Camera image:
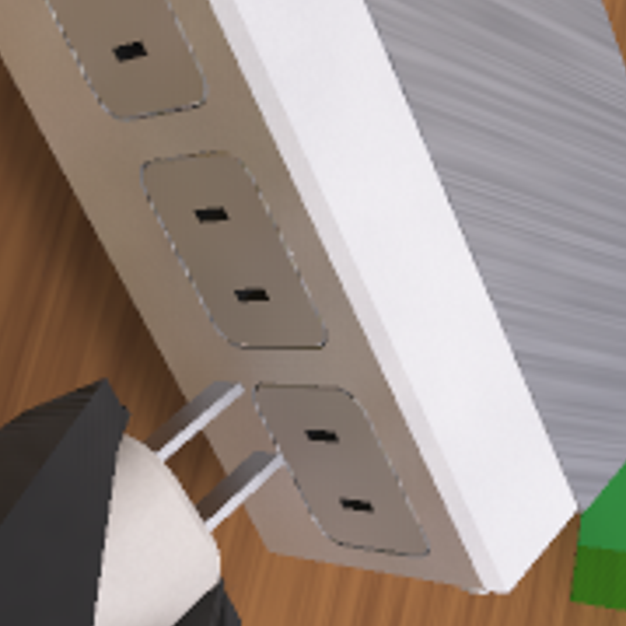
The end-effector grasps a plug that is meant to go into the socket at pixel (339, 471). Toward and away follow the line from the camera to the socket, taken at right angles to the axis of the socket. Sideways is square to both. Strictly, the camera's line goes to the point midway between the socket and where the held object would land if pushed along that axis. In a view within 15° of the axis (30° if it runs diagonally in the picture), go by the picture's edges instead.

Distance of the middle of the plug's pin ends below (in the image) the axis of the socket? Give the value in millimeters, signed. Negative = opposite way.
-14
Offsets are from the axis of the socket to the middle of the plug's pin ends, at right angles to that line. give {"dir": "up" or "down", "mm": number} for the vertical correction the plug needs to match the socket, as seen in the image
{"dir": "down", "mm": 14}
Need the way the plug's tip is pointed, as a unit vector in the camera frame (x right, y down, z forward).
[0.59, -0.55, 0.58]
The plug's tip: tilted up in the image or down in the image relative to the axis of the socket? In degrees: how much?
0 degrees
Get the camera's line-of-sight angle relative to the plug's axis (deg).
64 degrees
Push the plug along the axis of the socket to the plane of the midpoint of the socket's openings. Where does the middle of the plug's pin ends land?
(274, 399)
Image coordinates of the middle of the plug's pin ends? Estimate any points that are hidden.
(251, 420)
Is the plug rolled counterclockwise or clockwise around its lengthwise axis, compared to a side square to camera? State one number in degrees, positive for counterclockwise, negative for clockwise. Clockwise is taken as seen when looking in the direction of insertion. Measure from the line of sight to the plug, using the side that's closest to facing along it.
-25
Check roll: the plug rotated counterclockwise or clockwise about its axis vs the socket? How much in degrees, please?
counterclockwise, 1 degree
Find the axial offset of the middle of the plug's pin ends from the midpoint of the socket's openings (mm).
5 mm
